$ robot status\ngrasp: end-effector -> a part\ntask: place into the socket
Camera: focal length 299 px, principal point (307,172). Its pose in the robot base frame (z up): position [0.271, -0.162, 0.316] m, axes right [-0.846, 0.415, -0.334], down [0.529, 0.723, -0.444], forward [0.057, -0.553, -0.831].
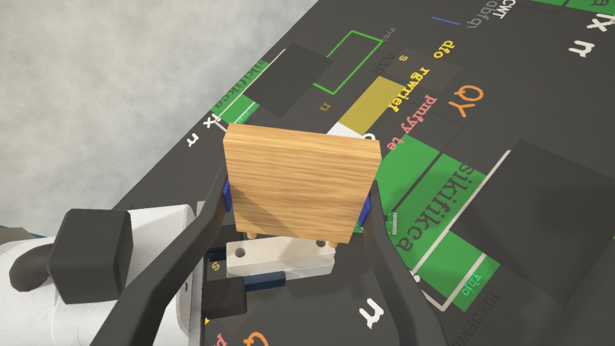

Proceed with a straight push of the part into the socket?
No. Roll the part 15° anticlockwise, as seen from its tail end. Shift the part 6 mm to the left and 3 mm toward the viewer. Then slide it straight in.

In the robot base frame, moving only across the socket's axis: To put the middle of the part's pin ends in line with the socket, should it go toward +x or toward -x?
+x

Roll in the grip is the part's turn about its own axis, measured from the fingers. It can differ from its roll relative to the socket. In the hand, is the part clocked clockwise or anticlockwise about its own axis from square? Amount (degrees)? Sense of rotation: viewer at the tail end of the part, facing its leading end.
0°

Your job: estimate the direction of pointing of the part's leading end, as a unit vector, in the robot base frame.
[0.47, 0.03, -0.88]

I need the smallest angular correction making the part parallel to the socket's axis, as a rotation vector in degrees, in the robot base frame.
[0, 0, 0]
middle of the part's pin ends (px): (292,240)
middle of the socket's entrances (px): (281,247)
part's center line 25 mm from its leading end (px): (295,215)
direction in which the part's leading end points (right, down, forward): [-0.09, 0.67, 0.74]
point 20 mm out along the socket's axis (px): (282,229)
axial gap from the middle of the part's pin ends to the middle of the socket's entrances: 3 mm
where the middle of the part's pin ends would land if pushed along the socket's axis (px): (292,242)
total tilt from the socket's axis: 0°
